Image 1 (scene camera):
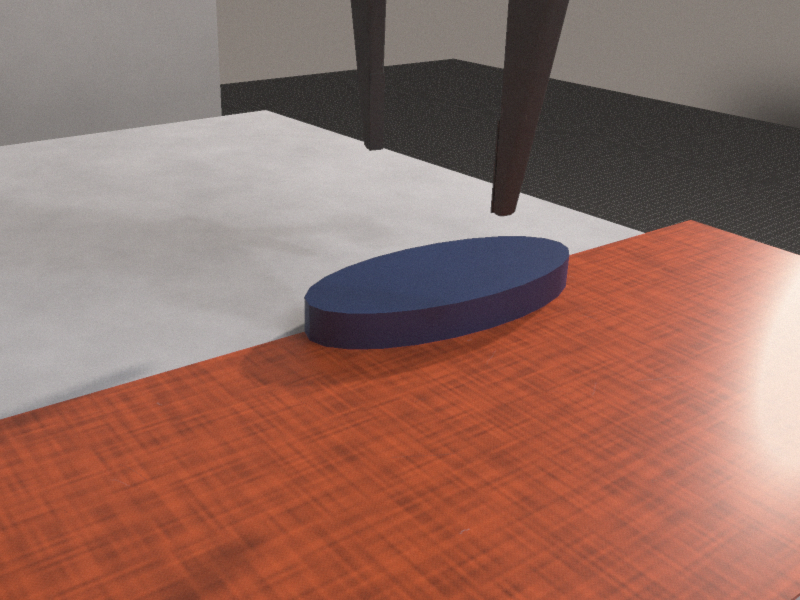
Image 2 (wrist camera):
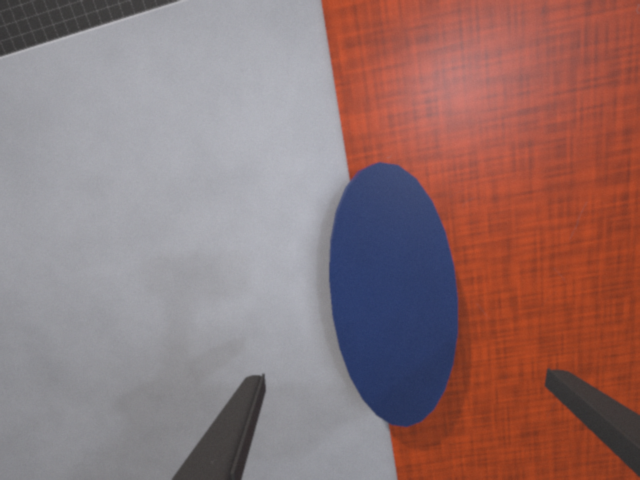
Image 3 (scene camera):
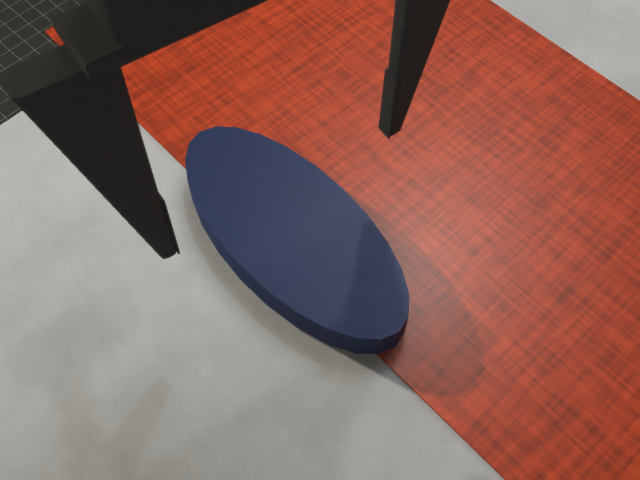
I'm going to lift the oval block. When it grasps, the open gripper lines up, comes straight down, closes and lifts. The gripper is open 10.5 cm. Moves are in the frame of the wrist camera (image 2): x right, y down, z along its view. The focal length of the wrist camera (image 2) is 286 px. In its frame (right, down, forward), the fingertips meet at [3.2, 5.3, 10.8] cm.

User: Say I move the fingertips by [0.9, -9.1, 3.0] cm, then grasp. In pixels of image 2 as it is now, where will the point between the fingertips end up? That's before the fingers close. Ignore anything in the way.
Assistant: [403, 160]

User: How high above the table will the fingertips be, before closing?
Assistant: 1.1 cm

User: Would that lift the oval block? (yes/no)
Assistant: no
